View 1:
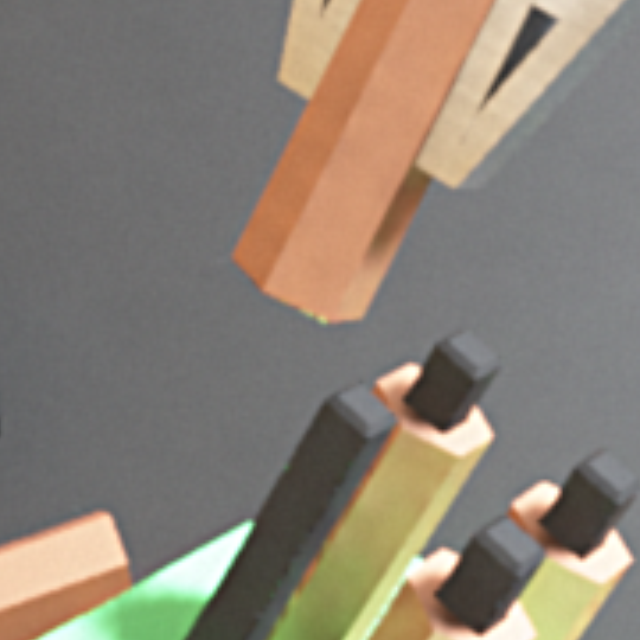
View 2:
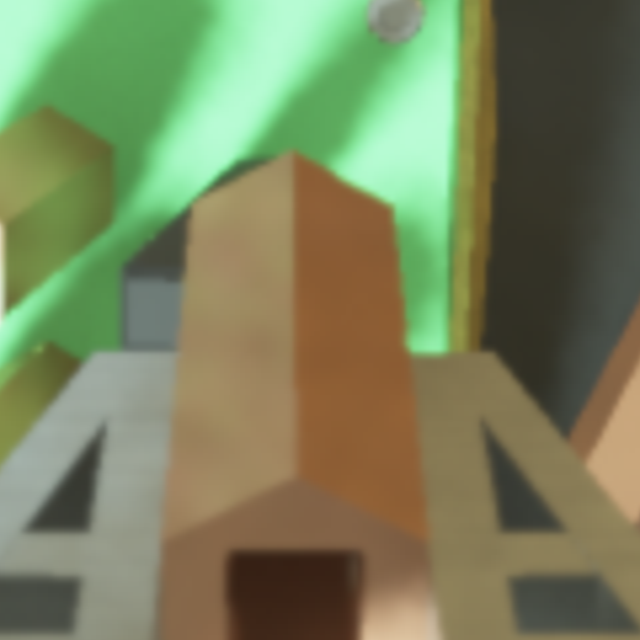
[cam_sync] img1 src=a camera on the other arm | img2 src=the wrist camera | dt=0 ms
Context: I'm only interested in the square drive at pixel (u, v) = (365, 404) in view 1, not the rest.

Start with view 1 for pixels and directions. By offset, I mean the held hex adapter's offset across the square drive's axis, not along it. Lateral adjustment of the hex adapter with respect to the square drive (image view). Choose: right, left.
Right

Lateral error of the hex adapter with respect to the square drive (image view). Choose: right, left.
Left

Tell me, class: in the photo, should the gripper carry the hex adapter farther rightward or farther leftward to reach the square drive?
It should carry it farther rightward.

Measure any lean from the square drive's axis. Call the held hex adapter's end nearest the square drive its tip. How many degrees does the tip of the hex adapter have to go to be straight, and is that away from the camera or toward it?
15°, away from the camera

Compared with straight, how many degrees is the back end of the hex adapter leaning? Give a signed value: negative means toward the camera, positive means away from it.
+15°

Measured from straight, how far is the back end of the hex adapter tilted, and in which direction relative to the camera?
15°, away from the camera
